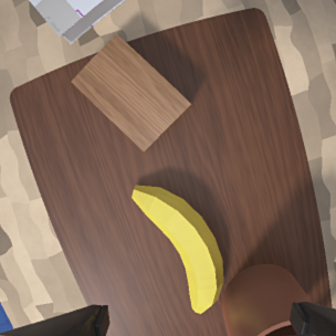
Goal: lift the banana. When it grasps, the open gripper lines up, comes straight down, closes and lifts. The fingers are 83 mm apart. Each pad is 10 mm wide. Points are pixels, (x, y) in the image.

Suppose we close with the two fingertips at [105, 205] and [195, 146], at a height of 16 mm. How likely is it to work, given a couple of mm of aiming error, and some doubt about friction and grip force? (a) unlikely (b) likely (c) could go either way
a
